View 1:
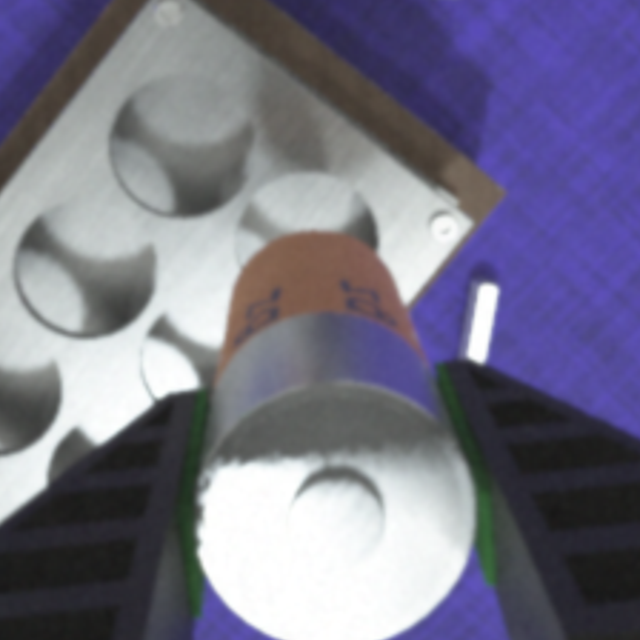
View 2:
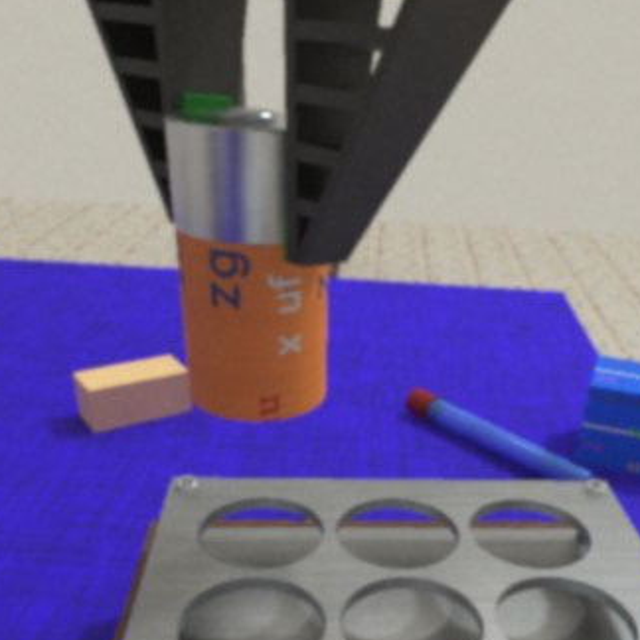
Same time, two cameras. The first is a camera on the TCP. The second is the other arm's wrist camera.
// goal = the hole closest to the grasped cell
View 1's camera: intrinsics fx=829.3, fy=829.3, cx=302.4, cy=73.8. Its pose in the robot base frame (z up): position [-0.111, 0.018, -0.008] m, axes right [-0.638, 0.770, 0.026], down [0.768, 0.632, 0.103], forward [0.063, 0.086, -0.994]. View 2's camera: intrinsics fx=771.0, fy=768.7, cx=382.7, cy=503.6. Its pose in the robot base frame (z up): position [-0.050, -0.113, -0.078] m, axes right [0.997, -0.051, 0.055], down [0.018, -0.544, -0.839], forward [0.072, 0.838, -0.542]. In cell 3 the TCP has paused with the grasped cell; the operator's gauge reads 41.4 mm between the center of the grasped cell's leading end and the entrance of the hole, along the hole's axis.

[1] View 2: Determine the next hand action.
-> It's lined up and straight, so guide it straight in.
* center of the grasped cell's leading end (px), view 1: (315, 313)
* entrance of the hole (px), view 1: (307, 243)
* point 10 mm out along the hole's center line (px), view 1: (309, 256)
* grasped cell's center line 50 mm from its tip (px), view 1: (330, 464)
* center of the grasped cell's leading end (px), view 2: (258, 392)
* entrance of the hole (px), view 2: (261, 531)
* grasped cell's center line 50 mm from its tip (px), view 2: (250, 175)
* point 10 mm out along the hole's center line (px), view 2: (260, 500)
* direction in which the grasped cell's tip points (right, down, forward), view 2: [-0.06, 0.84, 0.54]
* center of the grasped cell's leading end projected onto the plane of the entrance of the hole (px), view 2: (263, 530)
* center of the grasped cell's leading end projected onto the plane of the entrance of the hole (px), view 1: (308, 245)
